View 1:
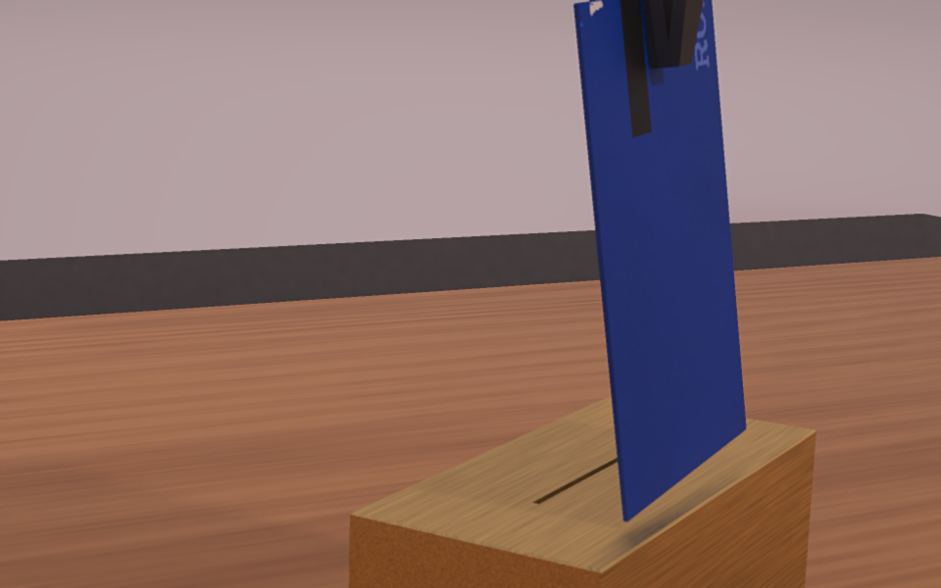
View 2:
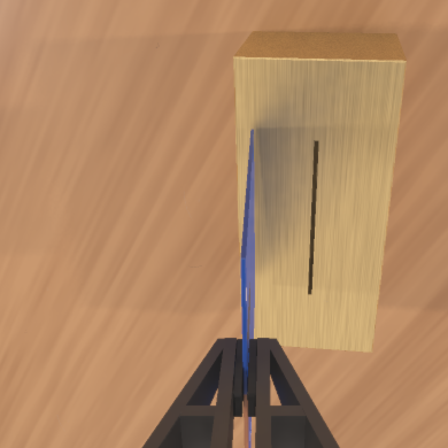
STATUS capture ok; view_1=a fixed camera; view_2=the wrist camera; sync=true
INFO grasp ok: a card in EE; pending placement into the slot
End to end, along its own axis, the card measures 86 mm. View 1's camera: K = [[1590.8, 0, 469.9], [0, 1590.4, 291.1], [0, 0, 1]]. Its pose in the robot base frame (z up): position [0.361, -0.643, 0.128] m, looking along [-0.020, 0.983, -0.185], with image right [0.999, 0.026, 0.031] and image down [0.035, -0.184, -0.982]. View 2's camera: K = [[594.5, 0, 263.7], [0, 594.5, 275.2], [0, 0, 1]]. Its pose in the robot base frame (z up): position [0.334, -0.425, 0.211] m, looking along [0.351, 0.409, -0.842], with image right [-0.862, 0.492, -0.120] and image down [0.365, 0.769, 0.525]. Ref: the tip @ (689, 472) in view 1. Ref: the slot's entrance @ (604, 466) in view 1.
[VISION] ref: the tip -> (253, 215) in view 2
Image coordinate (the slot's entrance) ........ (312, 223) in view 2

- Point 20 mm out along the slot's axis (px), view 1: (609, 363)
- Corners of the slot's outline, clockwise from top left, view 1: (534, 501), (658, 435), (664, 436), (541, 502)
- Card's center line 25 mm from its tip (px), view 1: (678, 338)
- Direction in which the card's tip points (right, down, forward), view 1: [0.11, 0.98, 0.18]
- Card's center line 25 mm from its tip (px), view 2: (251, 249)
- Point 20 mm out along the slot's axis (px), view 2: (309, 254)
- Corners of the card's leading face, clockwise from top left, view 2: (250, 134), (253, 134), (255, 286), (252, 286)
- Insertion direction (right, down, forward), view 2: [0.12, -0.53, 0.84]
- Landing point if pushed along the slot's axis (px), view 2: (254, 210)
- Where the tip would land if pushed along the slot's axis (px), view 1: (688, 489)
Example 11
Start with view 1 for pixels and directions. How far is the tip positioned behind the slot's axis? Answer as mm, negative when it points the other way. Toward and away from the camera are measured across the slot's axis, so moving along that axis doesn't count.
-10.7
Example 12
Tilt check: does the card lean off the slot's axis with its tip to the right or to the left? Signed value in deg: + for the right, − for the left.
8
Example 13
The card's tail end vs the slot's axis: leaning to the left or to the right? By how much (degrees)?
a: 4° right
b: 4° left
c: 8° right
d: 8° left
d
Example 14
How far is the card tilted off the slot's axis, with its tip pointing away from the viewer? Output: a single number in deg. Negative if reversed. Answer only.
1
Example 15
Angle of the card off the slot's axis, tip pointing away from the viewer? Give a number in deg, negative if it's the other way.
1
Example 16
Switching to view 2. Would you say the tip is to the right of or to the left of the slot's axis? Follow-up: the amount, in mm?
19.0 mm left
